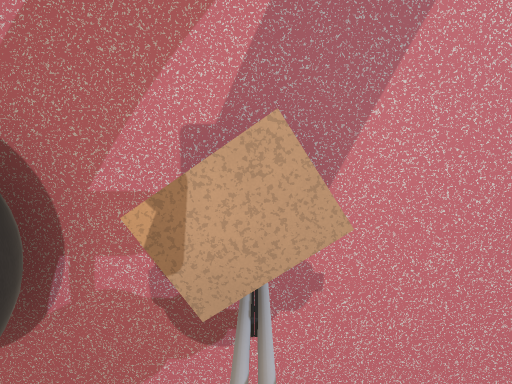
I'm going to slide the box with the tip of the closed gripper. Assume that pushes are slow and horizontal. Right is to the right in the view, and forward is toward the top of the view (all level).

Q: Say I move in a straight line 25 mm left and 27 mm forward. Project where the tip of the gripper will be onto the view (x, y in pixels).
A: (210, 240)

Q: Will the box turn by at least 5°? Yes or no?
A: Yes
